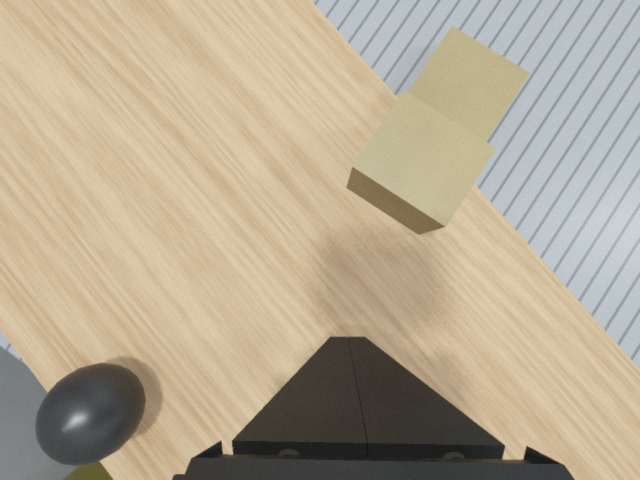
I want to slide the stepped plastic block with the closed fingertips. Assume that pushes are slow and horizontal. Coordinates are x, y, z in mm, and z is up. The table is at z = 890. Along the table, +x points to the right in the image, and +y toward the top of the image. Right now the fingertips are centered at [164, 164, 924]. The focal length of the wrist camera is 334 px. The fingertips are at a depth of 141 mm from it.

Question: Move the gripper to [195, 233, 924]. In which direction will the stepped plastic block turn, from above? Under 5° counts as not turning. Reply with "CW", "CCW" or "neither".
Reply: neither
